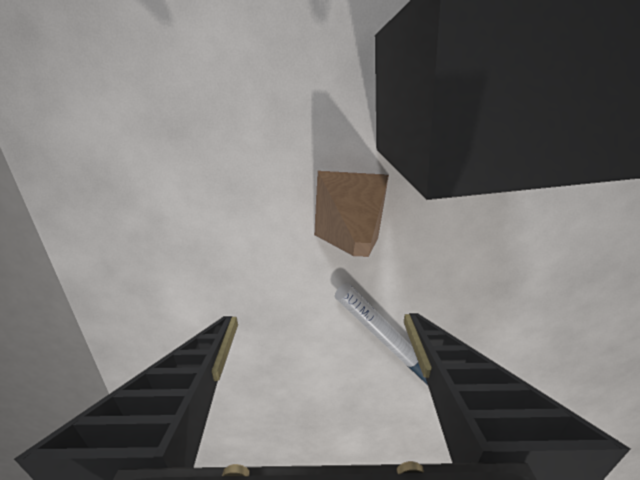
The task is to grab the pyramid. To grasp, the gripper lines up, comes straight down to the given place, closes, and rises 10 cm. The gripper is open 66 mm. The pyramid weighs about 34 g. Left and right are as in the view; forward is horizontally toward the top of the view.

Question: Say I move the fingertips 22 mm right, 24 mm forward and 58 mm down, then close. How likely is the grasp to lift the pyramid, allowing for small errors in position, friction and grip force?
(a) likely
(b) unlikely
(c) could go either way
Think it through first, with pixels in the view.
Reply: Open fingertips: (299, 210) and (421, 208)
Their height above the table: 44 mm
Way in: clear.
Between the pads: nothing. They close 2 mm to the side of it.
Answer: b

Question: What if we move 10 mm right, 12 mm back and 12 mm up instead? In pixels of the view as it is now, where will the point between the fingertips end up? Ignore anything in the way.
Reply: (347, 364)

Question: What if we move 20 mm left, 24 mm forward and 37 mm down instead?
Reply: (278, 225)

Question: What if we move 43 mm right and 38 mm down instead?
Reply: (403, 266)

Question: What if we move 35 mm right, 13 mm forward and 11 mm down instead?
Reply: (405, 274)
